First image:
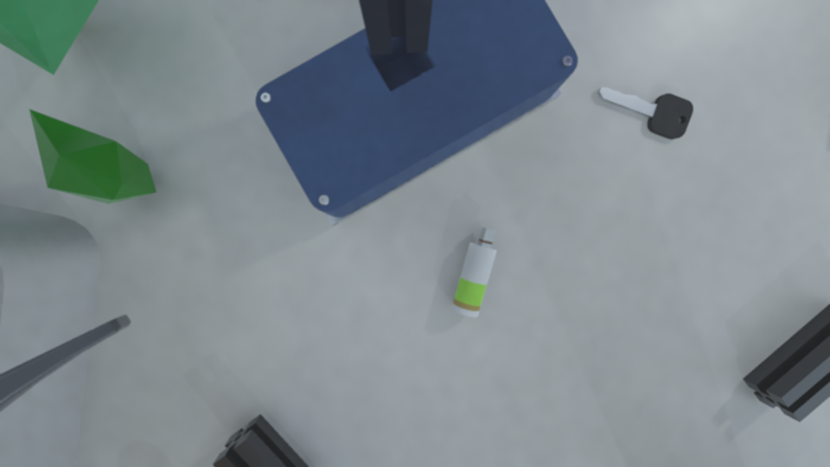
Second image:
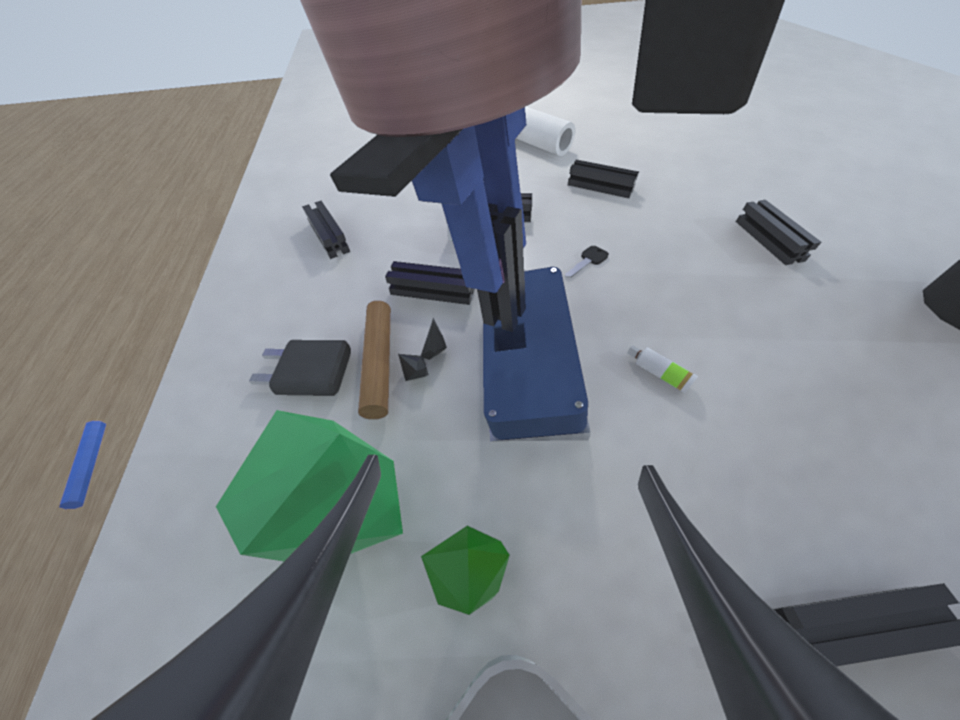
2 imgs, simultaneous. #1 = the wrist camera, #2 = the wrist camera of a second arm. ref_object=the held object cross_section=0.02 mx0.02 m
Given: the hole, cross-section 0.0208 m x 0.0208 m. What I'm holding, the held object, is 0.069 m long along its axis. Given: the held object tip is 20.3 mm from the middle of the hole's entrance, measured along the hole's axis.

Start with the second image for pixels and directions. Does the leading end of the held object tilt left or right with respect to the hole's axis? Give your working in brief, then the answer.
Leading end at (504, 316)
50 mm back along its center line: (497, 250)
If it were straight, that would be at (490, 249)
The difference has a component of 6.6 px right
At about 1.97 px/mm, that's 6.6 / 1.97 = 3.4 mm
Its back end leans asin(3.4 / 50) = 4° that way, so its leading end points left
Final answer: Left

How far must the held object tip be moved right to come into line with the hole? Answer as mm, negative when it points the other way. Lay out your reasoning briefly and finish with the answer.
Leading end at (504, 316), hole at (509, 337)
Gap along the axis ≈ 20.3 mm
Pushed straight in, it lands at (509, 337)
Its miss has a component of 0.1 px right
Scale that way ≈ 1.51 px/mm
Offset = 0.1 / 1.51 = 0.1 mm
Final answer: -0.1

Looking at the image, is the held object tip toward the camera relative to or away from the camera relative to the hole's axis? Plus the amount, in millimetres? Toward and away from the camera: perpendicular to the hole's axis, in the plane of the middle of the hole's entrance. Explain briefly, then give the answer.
The second image: leading end at (504, 316), hole at (509, 337)
The first image: leading end at (397, 24), hole at (399, 56)
Let g be the gap along the axis, d the offset away from the second image's camera, and s the offset to the right in the second image
s ≈ 0.1 mm
In the second image it looks 13.3 mm out along the axis: 0.66 g + 0.76 d = 13.3
In the first image it looks 0.0 mm across the axis (right is positive): 0.84 d + 0.55 s = 0.0
Solving: g = 20.2 mm, d = -0.1 mm
Final answer: Toward, 0.1 mm

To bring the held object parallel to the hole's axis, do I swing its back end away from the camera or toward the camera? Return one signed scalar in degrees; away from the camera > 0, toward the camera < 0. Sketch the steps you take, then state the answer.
If it were straight, the held object would be seen about 44° from end-on
It's seen about 42° from end-on
Its back end leans 44 - 42 = 2° toward the camera, so its leading end points away from the camera
Final answer: +2

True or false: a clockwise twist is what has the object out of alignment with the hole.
True

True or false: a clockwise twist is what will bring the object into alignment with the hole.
False
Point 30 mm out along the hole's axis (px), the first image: (396, 4)
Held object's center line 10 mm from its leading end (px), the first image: (396, 6)
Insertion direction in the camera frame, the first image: [0.00, 0.03, 1.00]
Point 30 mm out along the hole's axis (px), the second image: (502, 305)
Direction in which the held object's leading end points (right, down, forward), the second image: [0.13, 0.56, 0.81]
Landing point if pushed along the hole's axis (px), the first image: (399, 57)

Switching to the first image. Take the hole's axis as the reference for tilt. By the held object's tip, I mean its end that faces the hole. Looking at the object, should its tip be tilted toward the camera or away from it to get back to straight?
toward

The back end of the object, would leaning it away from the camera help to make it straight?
Yes
